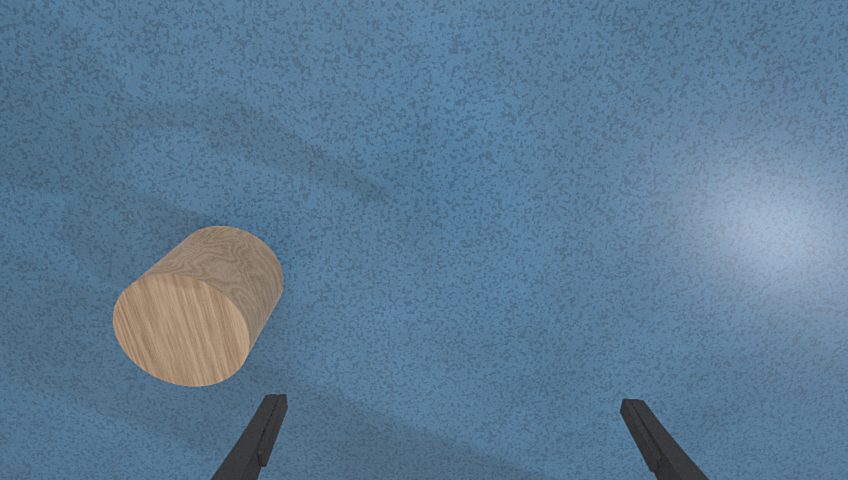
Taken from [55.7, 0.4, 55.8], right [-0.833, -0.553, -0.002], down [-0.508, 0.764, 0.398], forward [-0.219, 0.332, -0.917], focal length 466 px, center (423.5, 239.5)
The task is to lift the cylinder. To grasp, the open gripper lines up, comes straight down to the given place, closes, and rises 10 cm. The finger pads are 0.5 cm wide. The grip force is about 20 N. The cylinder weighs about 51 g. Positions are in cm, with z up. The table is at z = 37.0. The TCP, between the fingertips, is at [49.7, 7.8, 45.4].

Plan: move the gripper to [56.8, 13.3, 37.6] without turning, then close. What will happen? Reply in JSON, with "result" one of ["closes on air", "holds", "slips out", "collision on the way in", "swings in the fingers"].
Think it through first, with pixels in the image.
Open fingertips: [136, 285] and [349, 288]
Their height above the table: 0.6 cm
Way in: clear.
The fingers overlap it by 3.9 cm from their tips.
Width at the pads: 4.8 cm
Once gripped, the pads press on it head-on.
Weight: about 51 g
Center of mass: [208, 301], 0.3 cm horizontally from the middle of where it's gripped
The pads can hold that.
Answer: {"result": "holds"}
